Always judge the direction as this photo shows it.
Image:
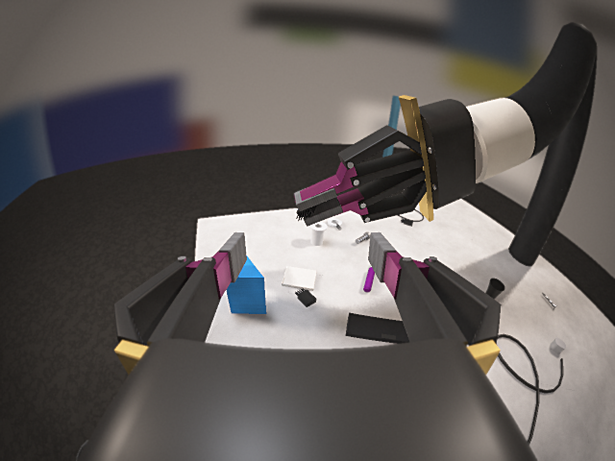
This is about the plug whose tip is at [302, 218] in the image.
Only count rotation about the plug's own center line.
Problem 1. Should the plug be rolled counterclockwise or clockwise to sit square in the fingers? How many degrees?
11° clockwise

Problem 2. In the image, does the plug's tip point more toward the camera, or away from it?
toward
